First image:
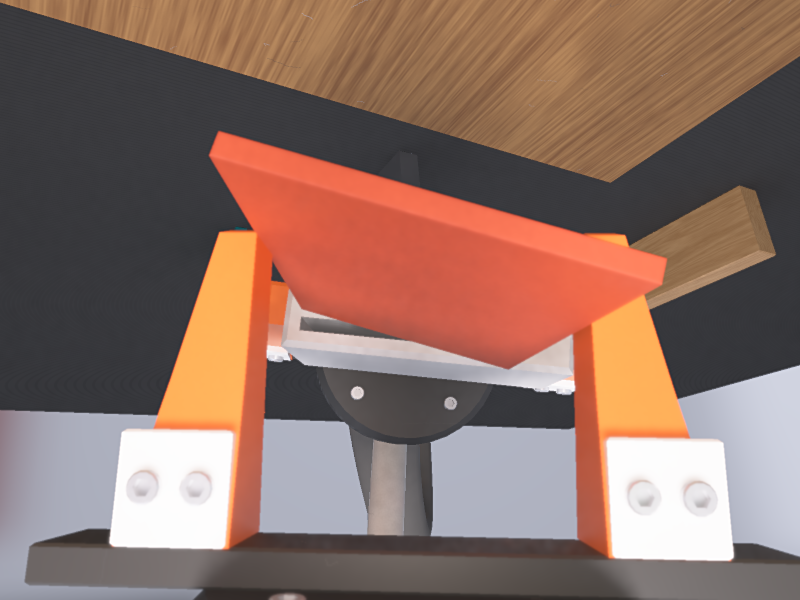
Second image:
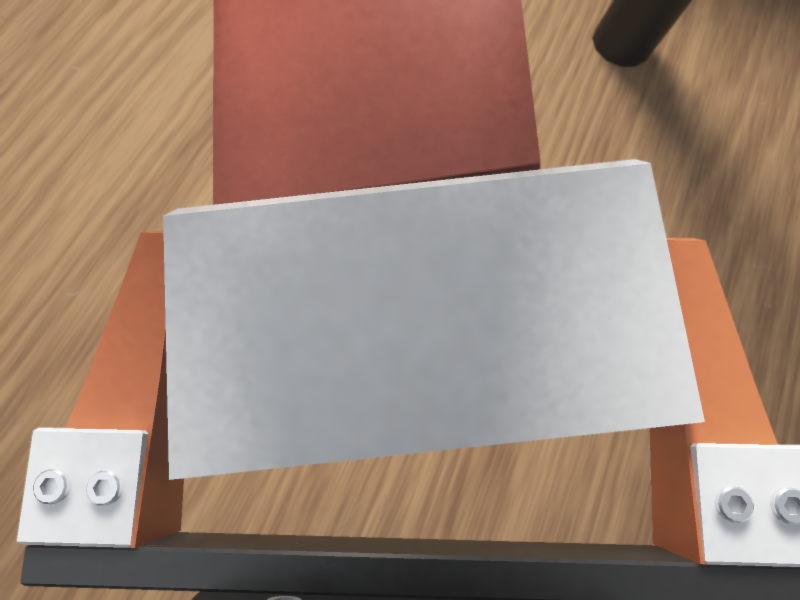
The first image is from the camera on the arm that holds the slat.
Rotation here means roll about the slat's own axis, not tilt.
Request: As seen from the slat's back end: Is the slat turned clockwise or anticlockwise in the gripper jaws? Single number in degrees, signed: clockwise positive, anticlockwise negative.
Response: 15
